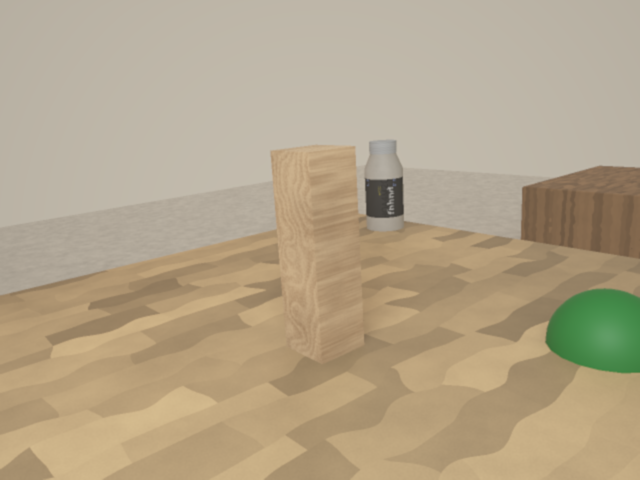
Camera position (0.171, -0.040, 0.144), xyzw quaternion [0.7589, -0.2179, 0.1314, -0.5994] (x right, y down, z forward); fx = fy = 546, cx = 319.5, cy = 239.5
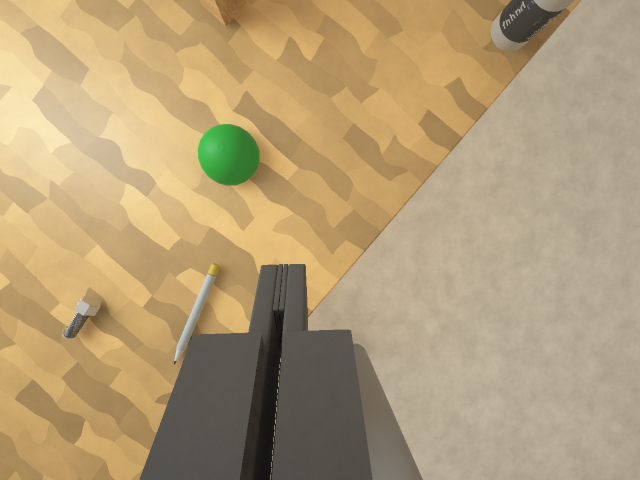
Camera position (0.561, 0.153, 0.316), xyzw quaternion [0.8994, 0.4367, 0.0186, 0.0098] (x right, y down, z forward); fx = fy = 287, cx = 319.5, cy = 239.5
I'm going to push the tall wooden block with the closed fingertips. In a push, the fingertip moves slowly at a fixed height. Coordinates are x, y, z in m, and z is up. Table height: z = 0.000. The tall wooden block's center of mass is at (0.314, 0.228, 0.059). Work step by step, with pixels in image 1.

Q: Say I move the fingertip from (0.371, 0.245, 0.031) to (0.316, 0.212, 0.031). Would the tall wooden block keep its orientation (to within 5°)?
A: Center of mass: (319, 251)
Path: (384, 271) to (338, 303)
Looking along the push, its line passes 0.015 m left of the center of mass.
Pushing on the left turns it clockwise.
Answer: No
